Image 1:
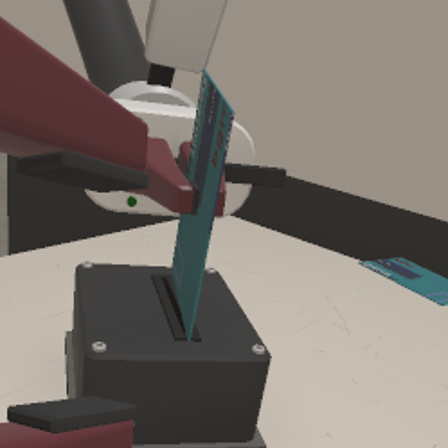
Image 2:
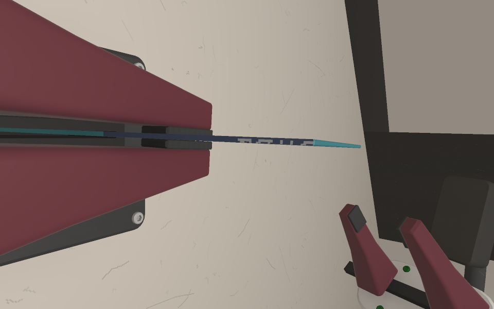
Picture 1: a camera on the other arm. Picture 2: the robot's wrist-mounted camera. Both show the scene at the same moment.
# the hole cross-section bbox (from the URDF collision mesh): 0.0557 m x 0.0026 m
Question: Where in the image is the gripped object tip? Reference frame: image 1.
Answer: [179, 303]

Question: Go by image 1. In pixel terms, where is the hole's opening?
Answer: [174, 302]

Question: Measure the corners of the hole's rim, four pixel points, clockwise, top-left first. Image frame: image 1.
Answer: [160, 277], [166, 277], [189, 333], [183, 332]

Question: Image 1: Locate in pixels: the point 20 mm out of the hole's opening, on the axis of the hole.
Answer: [179, 258]

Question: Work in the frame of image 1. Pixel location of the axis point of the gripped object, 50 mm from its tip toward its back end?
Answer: [199, 189]

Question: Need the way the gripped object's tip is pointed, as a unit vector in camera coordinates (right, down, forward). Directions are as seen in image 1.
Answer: [-0.16, 0.81, 0.56]

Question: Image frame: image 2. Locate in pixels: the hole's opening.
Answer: [37, 133]

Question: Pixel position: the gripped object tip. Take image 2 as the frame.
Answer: [72, 133]

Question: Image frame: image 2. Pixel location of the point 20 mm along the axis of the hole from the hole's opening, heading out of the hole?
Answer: [71, 136]

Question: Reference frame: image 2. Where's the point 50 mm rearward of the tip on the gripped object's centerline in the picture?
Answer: [202, 139]

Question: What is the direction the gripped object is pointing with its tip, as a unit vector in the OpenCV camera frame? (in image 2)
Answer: [-0.90, -0.06, 0.44]

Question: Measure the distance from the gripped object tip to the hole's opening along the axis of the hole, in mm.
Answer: 3.9 mm

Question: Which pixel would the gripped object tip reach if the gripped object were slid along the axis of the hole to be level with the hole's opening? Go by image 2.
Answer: [66, 133]

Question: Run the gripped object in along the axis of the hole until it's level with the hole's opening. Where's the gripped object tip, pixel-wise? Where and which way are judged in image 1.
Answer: [178, 311]

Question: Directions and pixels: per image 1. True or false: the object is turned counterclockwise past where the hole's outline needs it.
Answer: False

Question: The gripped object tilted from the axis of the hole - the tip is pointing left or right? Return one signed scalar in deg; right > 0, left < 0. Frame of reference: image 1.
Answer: -2

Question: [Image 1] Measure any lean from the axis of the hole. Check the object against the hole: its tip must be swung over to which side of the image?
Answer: Right

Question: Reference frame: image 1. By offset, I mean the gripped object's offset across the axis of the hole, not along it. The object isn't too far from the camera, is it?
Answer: No, it isn't.

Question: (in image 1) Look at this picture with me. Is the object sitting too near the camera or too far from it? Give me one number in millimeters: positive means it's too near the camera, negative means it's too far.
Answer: +8.7 mm

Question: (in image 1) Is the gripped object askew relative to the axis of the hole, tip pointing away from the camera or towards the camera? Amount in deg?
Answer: Away, 8°

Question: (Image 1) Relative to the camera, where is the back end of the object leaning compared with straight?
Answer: Toward the camera

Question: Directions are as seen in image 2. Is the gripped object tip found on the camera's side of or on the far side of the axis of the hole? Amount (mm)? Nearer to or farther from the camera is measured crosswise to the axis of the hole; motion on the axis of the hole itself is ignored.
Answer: Far side, 9.0 mm

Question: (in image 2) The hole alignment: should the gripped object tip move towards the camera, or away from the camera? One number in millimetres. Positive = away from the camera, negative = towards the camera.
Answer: -9.0
